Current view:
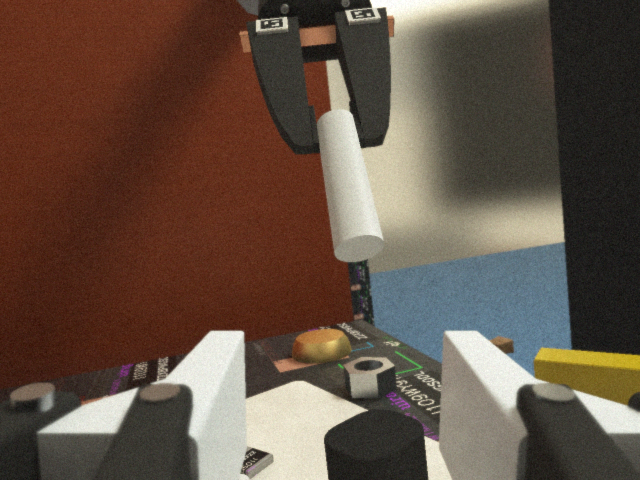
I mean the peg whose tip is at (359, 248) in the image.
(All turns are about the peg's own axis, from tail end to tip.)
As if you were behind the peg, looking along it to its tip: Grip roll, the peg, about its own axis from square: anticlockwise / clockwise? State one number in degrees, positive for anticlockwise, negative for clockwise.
-14
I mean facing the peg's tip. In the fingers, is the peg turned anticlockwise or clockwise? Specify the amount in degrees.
Anticlockwise, 14 degrees
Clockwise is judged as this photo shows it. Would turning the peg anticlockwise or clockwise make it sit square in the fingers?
Clockwise
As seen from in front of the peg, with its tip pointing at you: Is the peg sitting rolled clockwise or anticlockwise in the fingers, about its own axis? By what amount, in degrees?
Anticlockwise, 14 degrees
